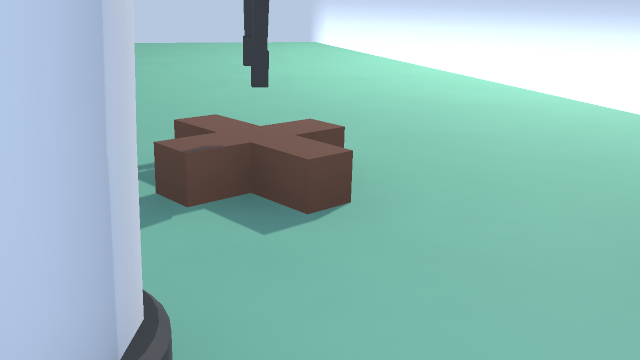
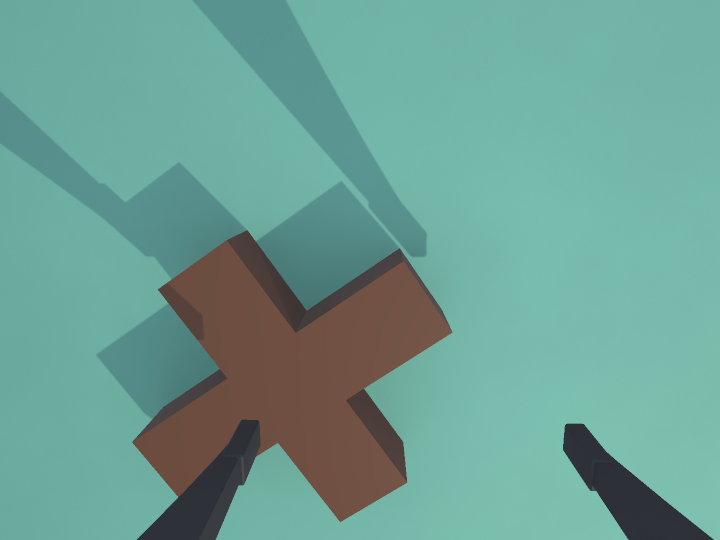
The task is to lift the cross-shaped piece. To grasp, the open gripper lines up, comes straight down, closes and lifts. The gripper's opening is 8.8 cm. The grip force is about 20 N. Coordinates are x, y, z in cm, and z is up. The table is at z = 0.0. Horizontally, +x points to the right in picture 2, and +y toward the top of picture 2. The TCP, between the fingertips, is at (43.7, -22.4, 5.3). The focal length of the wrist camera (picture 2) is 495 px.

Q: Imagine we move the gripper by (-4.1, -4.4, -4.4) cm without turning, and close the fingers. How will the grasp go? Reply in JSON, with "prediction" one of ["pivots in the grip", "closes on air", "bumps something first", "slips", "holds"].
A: {"prediction": "slips"}
